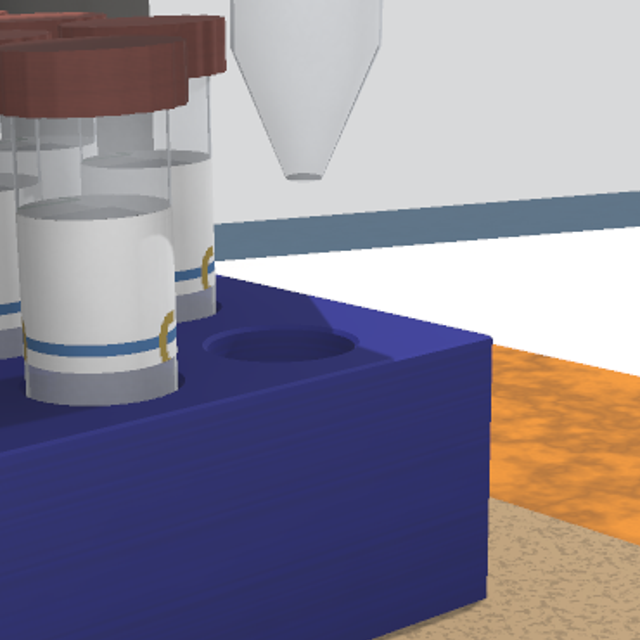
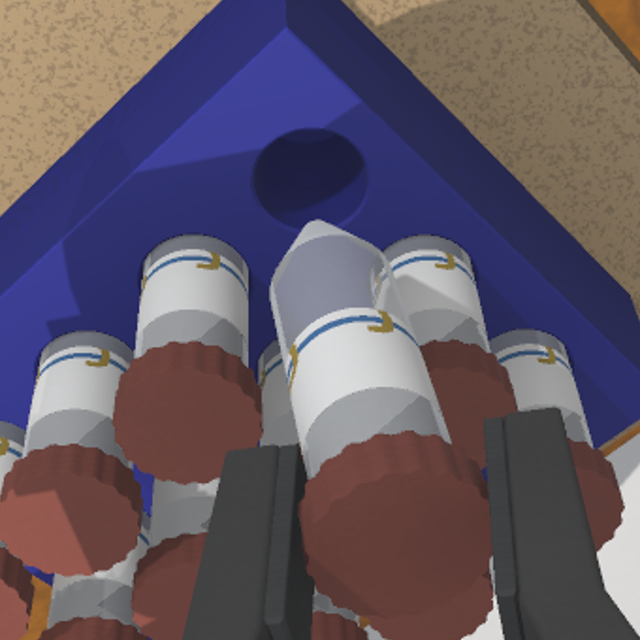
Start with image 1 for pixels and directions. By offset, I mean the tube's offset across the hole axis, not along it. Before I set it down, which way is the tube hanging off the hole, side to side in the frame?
Right
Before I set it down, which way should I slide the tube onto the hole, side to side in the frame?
Left
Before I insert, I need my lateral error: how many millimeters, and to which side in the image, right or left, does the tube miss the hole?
3.1 mm, right
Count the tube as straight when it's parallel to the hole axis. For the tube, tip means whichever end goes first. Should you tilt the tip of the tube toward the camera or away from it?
toward
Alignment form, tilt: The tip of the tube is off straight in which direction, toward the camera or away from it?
The tip is off straight by 6° away from the camera.
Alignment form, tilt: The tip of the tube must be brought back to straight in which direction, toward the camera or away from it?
The tip must be brought back 6° toward the camera.
